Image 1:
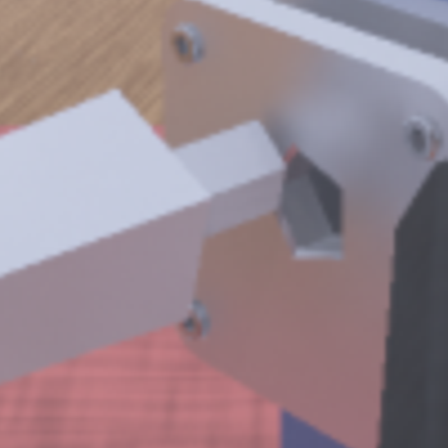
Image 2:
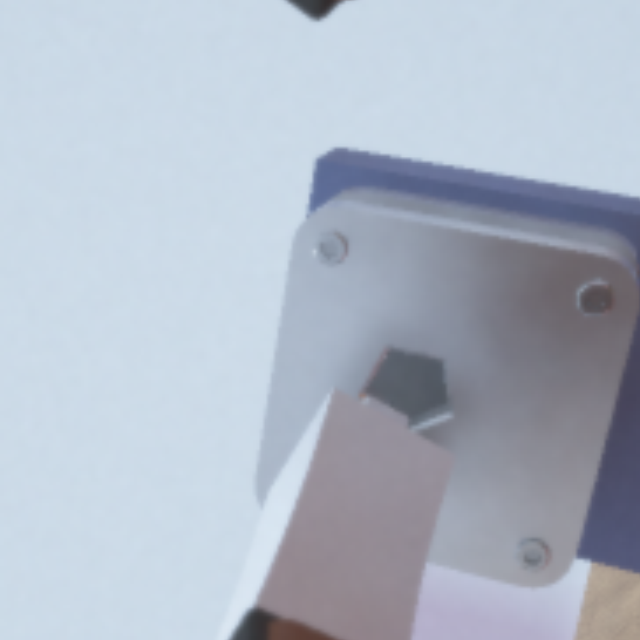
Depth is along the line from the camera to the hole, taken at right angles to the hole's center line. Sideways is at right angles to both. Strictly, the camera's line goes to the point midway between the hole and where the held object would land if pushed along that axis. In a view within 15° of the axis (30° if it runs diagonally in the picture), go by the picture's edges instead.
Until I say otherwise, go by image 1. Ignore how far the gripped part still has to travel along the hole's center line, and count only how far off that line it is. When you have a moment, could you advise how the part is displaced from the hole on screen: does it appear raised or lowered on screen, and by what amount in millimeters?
Raised, 6.2 mm
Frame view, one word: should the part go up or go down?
down
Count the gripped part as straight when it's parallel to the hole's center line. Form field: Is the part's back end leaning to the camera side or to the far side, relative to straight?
The back end leans 7° to the far side.
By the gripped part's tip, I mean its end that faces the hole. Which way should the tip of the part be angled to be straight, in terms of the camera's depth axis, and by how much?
Away from the camera, 7°
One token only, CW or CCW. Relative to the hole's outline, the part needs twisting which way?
CCW
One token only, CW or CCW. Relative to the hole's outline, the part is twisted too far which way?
CW
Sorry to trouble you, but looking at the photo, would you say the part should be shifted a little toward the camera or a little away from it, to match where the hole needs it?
toward
